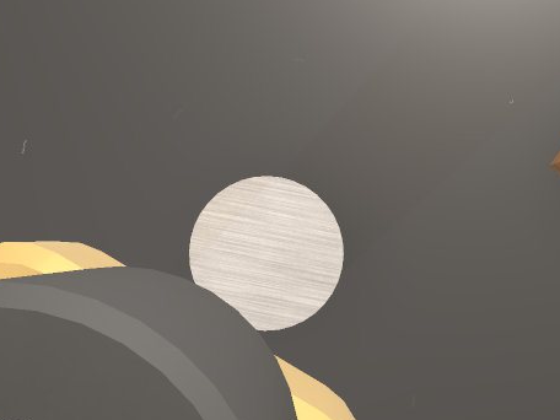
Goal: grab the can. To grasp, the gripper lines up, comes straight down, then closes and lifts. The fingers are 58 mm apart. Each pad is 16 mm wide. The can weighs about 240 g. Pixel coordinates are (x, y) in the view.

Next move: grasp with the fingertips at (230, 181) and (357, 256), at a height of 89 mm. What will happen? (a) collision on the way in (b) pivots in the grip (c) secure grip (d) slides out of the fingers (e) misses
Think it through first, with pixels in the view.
Way in: clear.
The fingers overlap it by 45 mm from their tips.
Width at the pads: 50 mm
Once gripped, the pads press on it about 15° from head-on.
Weight: about 240 g
Center of mass: (278, 250), 15 mm horizontally from the middle of where it's gripped
The pads can hold that.
Answer: c
